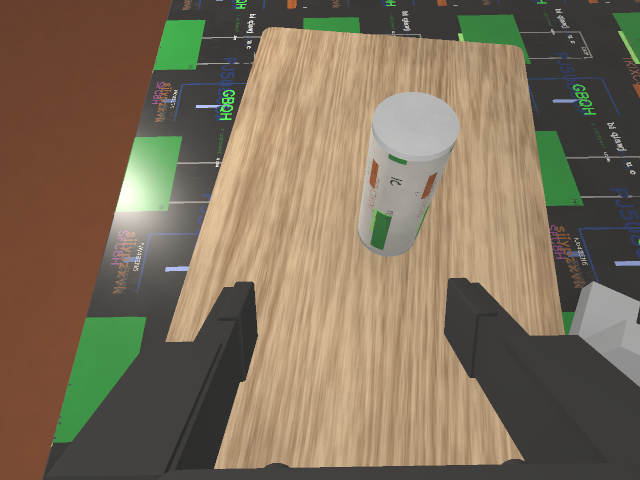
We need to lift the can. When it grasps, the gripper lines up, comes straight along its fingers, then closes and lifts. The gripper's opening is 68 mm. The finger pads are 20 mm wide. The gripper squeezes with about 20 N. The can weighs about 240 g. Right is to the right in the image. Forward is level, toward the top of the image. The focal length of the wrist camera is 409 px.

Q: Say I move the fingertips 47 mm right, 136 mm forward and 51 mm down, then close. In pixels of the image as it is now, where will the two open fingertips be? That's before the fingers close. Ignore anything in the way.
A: [359, 126] and [468, 124]

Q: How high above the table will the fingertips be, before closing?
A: 130 mm

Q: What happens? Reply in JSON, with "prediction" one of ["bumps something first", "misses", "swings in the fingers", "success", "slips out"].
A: {"prediction": "success"}

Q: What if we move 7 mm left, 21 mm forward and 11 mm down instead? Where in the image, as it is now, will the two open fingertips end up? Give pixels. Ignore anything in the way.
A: [245, 268] and [412, 265]

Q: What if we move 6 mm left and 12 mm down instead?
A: [246, 320] and [422, 317]

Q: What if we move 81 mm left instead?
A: [33, 310] and [221, 307]
